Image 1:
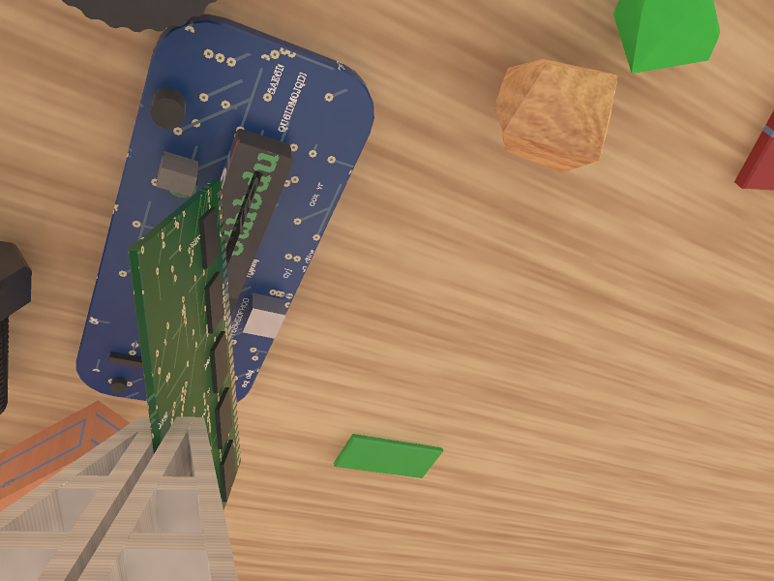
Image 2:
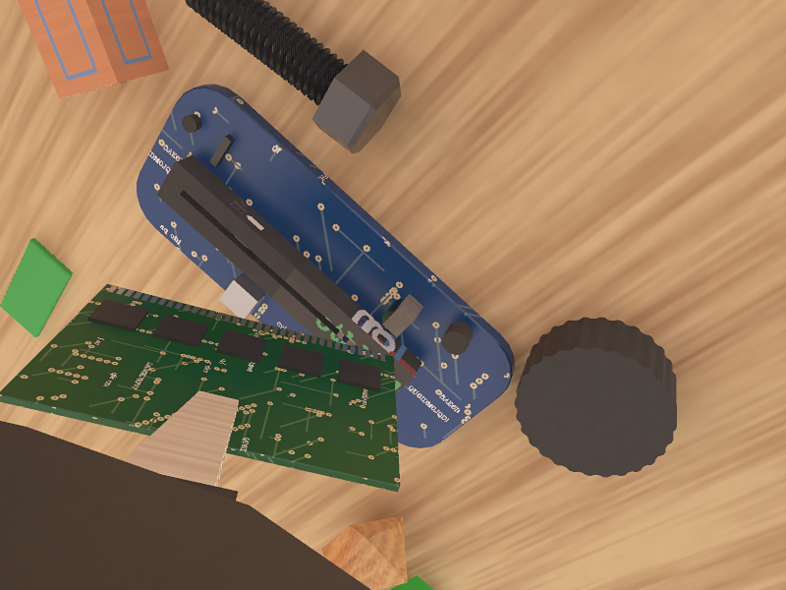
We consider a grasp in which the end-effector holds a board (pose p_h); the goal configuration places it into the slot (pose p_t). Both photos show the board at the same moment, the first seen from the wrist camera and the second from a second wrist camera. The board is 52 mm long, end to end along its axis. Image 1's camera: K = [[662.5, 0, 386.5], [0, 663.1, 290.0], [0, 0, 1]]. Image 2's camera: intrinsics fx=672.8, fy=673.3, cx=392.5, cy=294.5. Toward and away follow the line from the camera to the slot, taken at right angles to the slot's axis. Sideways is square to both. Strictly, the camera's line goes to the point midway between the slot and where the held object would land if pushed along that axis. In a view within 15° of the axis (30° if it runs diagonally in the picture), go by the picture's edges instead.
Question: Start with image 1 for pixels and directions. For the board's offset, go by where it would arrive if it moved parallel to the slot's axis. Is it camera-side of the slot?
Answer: Yes.
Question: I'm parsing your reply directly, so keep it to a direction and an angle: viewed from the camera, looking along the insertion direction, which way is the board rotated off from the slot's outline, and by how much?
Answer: counterclockwise 22°
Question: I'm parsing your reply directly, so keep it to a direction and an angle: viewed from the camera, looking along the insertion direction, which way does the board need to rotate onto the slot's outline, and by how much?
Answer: clockwise 22°
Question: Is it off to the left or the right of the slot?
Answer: right
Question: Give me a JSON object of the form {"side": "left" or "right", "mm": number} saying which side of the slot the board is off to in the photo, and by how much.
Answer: {"side": "right", "mm": 3.7}
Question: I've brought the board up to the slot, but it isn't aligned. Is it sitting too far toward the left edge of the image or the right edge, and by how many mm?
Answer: The right edge, 3.7 mm
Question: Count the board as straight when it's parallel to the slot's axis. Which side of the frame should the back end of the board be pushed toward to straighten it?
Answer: Right
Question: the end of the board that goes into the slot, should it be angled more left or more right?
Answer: left
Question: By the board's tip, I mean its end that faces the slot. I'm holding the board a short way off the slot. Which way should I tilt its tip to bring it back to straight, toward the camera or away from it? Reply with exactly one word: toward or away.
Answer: toward
